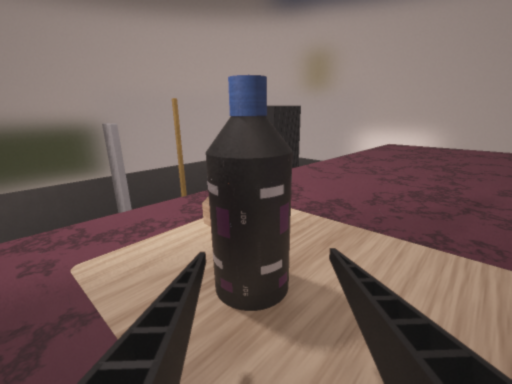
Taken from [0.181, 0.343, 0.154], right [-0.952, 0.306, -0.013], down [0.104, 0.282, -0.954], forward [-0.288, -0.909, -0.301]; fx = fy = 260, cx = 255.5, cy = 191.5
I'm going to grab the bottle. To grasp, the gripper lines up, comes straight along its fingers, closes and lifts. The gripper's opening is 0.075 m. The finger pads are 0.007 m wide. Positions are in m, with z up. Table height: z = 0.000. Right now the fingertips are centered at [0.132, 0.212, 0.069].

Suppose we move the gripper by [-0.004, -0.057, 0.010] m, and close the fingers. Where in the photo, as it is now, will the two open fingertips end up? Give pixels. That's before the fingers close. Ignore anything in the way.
[201, 208] and [294, 206]

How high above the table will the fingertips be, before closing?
0.079 m

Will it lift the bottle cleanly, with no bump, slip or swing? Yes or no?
Yes
